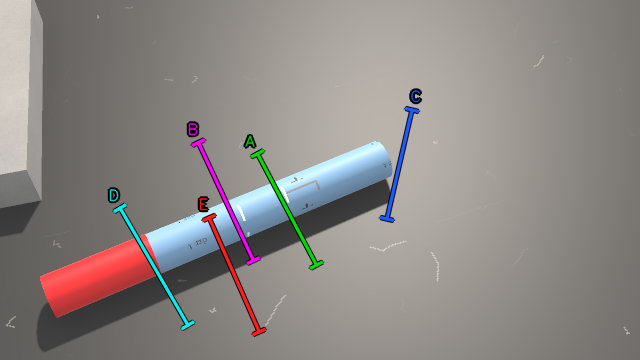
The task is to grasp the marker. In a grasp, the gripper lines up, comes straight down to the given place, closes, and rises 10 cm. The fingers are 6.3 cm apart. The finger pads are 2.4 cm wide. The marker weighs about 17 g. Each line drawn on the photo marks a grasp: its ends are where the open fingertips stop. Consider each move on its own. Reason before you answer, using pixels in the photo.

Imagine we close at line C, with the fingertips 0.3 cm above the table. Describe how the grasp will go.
Open fingertips: [386, 218] and [412, 109]
Way in: clear.
The fingers overlap it by 1.3 cm from their tips.
They meet a corner or a slope.
That's too steep for friction to hold.
Answer: It slips out as the fingers close.

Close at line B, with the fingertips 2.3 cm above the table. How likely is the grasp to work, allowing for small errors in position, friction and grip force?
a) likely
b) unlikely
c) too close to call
Open fingertips: [198, 142] and [253, 260]
Way in: clear.
Between the pads: nothing. They close 0.7 cm short of it.
Answer: b
